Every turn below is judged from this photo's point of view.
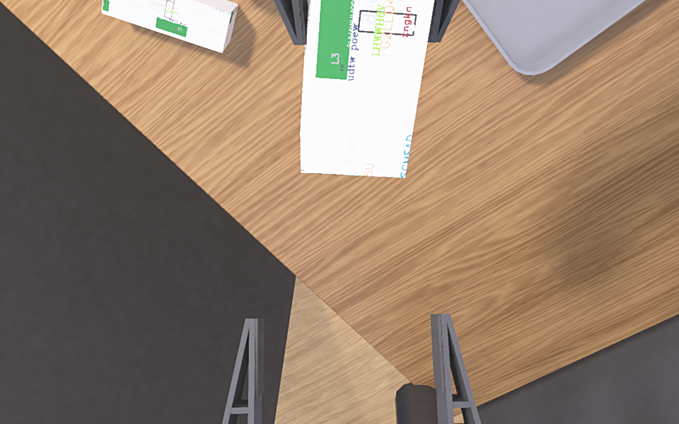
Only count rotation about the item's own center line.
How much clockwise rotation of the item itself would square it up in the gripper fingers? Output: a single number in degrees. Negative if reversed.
5

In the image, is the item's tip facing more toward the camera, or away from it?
away

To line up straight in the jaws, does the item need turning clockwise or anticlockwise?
clockwise
